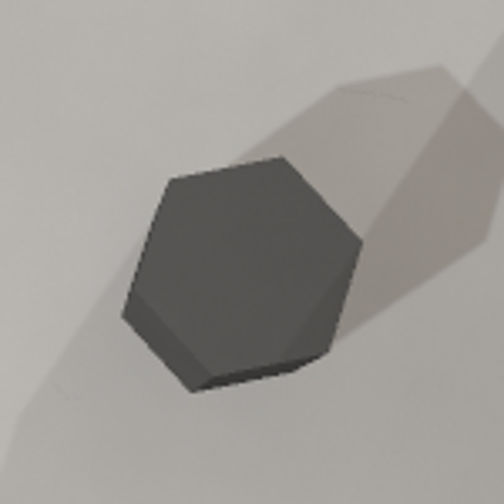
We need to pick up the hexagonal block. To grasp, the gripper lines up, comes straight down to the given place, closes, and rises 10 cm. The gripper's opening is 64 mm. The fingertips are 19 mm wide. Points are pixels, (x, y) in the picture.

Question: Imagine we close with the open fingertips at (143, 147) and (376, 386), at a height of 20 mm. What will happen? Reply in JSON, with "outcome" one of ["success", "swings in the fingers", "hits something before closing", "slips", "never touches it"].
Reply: {"outcome": "success"}
